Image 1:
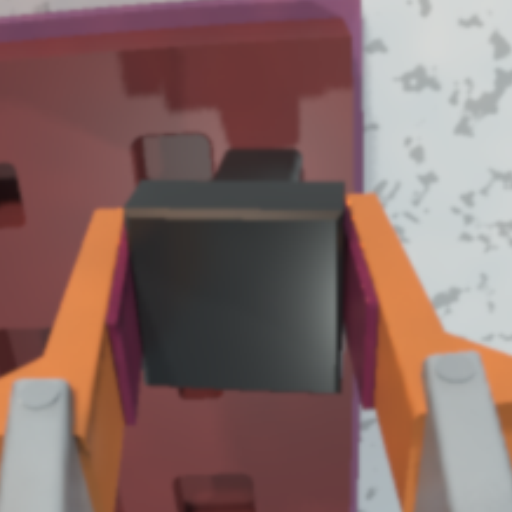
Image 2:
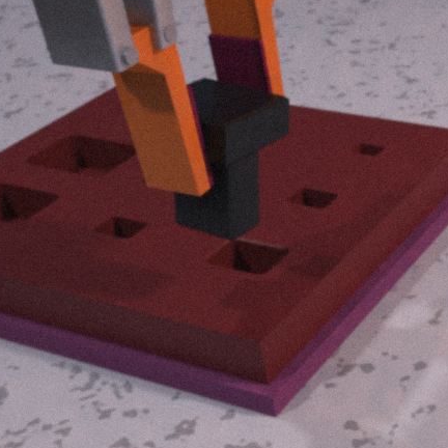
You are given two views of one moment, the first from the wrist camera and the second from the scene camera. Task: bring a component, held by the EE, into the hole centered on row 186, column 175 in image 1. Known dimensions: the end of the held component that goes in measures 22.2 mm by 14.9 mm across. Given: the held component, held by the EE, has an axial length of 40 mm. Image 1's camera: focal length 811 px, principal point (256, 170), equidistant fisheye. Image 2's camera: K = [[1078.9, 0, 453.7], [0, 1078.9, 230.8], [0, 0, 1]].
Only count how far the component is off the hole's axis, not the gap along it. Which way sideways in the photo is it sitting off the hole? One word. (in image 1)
right

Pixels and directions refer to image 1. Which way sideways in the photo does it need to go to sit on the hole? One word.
left

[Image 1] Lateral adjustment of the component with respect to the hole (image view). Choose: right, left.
Left

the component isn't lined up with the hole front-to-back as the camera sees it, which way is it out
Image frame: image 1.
forward, toward the camera

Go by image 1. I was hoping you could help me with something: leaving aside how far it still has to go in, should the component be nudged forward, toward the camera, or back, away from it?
back

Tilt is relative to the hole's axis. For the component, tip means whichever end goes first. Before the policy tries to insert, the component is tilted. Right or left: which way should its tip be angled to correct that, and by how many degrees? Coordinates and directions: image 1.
Left, 8 degrees

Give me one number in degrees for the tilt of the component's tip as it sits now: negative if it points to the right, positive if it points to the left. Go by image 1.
-8°

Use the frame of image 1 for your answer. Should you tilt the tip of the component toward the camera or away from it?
toward
